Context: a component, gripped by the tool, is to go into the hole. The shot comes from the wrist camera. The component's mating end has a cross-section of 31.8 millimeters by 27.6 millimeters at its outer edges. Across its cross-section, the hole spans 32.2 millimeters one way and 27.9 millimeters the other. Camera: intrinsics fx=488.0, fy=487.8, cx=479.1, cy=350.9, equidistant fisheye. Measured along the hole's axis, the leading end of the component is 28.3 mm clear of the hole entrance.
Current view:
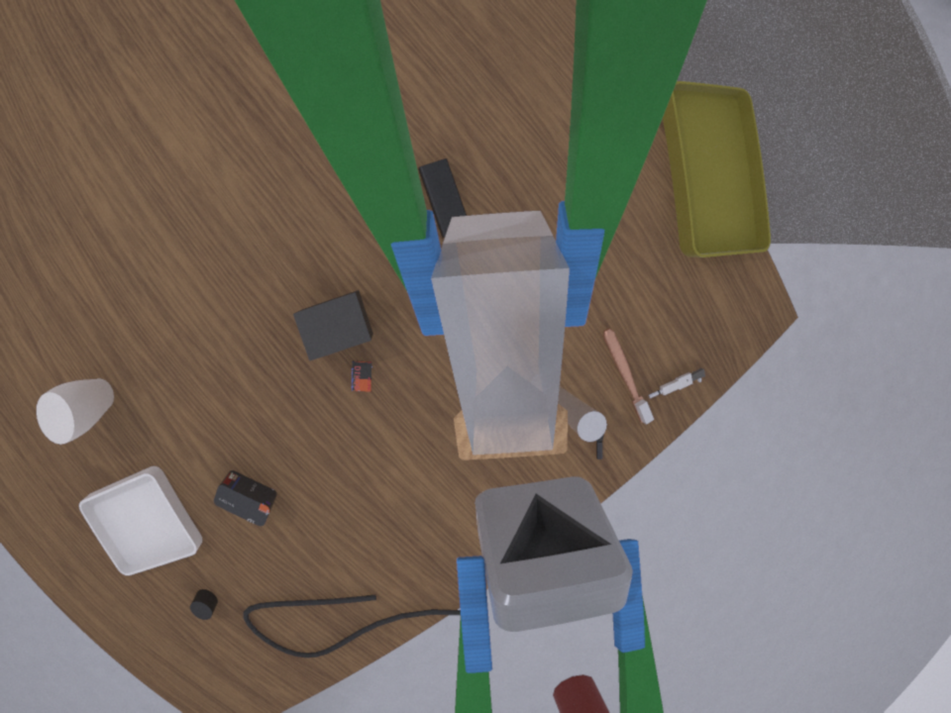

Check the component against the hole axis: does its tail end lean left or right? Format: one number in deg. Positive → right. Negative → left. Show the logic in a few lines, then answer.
Tip at [512, 439]
50 mm back along its center line: [501, 286]
If it were straight, that would be at [505, 282]
The difference has a component of 3.2 px left
At about 3.78 px/mm, that's 3.2 / 3.78 = 0.8 mm
Its tail end leans asin(0.8 / 50) = 1° that way, so its tip points right
Answer: -1
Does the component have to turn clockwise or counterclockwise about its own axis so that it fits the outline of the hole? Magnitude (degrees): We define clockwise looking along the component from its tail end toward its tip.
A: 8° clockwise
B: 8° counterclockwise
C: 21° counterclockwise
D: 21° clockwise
B
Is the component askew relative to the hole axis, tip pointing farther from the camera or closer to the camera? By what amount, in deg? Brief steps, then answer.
If it were straight, the component would be seen about 56° from end-on
It's seen about 52° from end-on
Its tail end leans 56 - 52 = 4° closer to the camera, so its tip points farther from the camera
Answer: Farther, 4°
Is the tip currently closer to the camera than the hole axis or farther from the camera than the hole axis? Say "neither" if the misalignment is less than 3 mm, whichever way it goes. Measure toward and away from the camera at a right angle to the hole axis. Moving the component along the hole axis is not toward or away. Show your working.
Tip at [512, 439], hole at [549, 532]
Gap along the axis ≈ 28.3 mm
Pushed straight in, it lands at [514, 507]
Its miss has a component of 25.9 px farther from the camera
Scale that way ≈ 2.03 px/mm
Offset = 25.9 / 2.03 = 12.8 mm
Answer: Farther
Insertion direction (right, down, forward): [0.06, 0.92, 0.40]
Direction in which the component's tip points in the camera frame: [0.09, 0.88, 0.46]
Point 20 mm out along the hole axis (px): [550, 485]
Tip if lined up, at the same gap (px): [551, 462]
